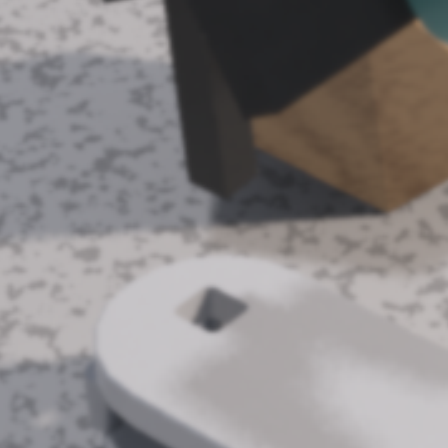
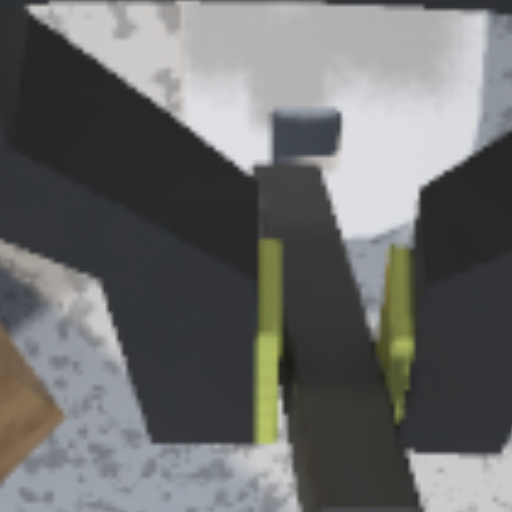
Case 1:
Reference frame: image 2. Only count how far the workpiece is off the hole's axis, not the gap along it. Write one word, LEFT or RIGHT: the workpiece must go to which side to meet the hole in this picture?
RIGHT
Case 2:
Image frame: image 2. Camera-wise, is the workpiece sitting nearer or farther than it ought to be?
nearer
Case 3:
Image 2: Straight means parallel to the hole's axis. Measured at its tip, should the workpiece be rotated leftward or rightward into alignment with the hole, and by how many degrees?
Rightward, 5°
